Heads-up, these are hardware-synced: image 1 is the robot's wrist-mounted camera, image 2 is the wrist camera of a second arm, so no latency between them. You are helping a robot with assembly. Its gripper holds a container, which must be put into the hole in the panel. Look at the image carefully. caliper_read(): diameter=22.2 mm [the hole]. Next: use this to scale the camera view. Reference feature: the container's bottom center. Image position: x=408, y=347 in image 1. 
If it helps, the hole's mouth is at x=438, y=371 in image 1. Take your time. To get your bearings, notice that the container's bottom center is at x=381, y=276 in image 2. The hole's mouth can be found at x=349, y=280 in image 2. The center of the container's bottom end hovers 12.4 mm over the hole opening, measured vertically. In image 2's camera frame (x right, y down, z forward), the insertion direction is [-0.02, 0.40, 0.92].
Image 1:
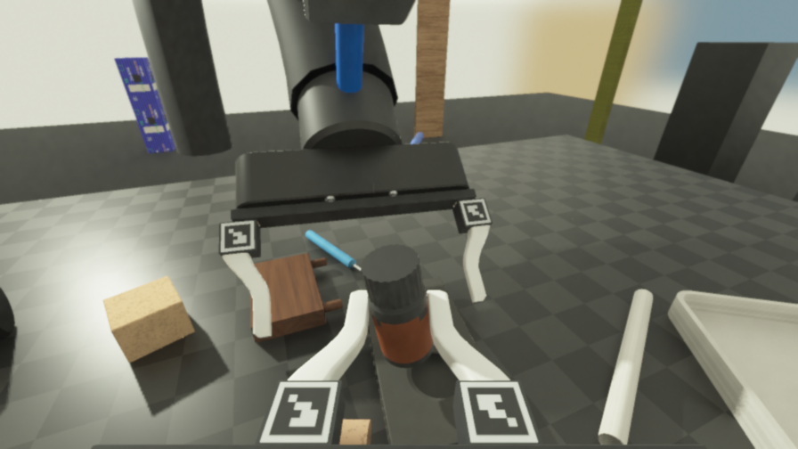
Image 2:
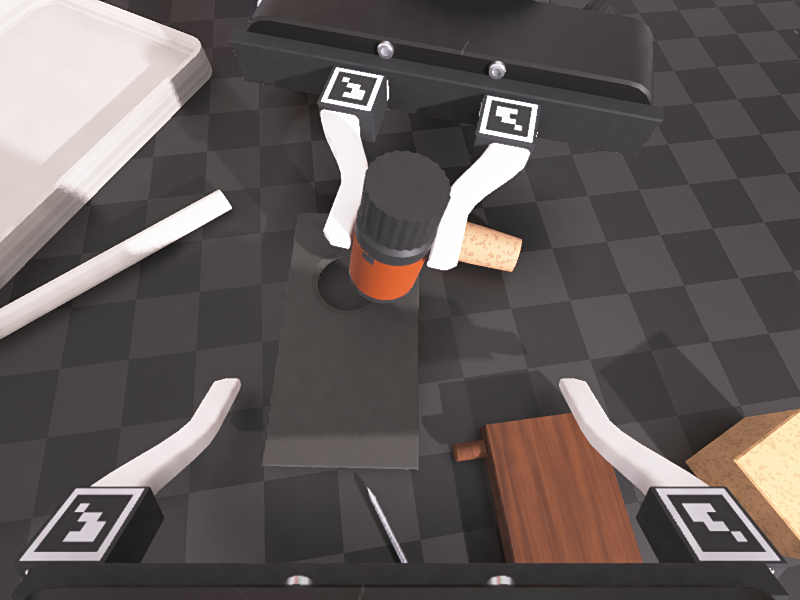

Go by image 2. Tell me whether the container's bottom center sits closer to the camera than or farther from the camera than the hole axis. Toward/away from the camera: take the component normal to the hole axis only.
Closer

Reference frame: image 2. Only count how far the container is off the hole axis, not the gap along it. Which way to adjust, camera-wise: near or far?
Far.

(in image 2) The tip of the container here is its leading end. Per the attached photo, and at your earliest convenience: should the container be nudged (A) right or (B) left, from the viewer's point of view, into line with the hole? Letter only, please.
B

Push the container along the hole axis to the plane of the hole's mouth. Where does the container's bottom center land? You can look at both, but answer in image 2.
x=382, y=292

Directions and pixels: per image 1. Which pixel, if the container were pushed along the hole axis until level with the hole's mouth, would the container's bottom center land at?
x=407, y=368

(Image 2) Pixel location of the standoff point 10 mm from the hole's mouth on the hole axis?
x=346, y=267

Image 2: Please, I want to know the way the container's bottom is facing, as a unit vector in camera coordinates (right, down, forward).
[-0.18, 0.40, 0.90]

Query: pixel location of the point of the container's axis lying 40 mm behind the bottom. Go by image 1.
x=391, y=271

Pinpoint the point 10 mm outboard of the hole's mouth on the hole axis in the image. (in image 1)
x=439, y=355

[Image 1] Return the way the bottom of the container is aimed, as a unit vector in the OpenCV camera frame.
[0.15, 0.84, 0.52]
